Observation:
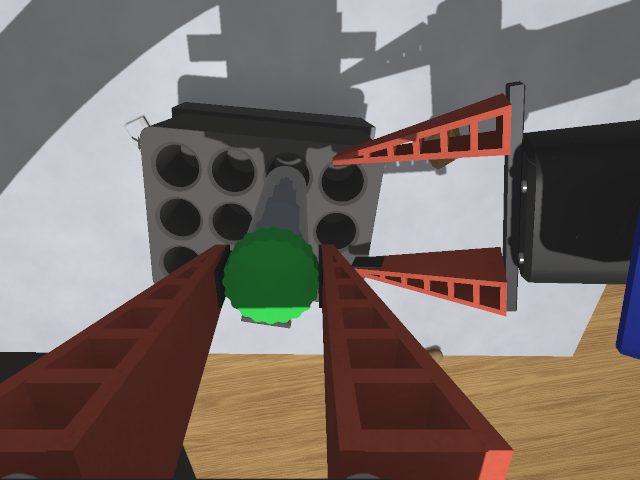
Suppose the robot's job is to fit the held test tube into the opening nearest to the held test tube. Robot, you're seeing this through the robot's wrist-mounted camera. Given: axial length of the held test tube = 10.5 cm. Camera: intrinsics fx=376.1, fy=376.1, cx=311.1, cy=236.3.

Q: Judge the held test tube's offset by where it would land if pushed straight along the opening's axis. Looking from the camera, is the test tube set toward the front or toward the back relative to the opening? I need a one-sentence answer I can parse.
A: It is set toward the back.
